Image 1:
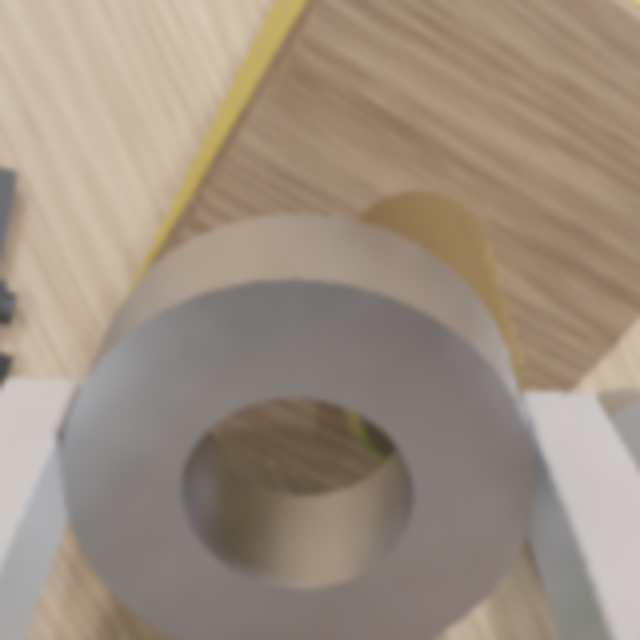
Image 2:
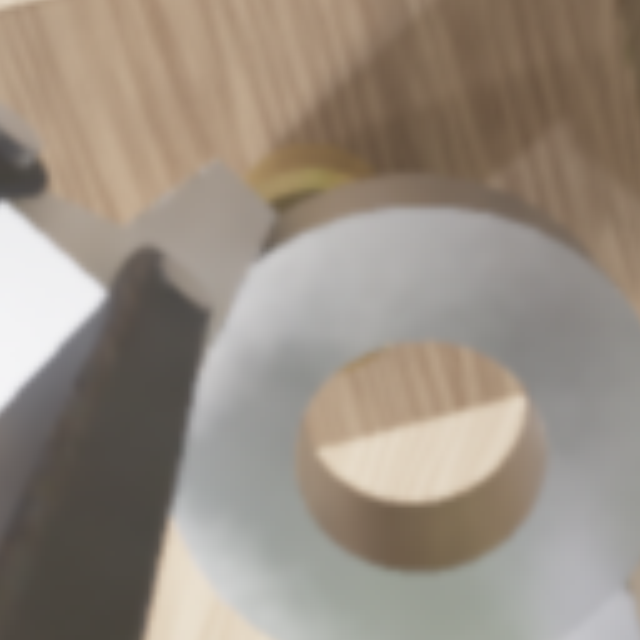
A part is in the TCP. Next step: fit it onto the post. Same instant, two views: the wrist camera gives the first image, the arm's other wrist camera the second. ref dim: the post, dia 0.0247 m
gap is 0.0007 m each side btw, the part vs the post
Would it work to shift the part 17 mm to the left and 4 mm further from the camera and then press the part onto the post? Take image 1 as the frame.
No. That move goes the wrong way. Swing the part's back end 5 deg further from the camera, pivoting on its leading end. Move the part 17 mm to the right and 4 mm further from the camera. Then guide it straight on.

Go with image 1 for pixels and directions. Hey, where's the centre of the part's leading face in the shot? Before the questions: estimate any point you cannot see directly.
(303, 412)

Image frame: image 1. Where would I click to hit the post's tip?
(438, 411)

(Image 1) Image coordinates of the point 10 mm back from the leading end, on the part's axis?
(300, 455)

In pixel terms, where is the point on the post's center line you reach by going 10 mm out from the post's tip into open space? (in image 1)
(445, 458)

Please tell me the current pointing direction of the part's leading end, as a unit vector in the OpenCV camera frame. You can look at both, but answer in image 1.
[0.03, -0.54, 0.84]

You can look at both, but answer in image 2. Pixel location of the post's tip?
(314, 278)

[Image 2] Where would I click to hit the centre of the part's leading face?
(413, 399)

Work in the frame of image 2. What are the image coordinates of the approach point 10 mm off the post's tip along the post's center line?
(314, 295)

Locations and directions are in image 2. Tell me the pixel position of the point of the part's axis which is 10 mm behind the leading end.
(417, 430)

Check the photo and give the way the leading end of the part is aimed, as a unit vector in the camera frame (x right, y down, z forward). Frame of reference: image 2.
[-0.04, -0.36, 0.93]

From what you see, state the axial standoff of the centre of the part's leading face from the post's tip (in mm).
4

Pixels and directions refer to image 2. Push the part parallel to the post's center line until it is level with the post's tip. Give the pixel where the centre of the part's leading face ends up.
(411, 391)

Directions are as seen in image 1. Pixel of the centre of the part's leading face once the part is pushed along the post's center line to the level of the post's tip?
(304, 396)
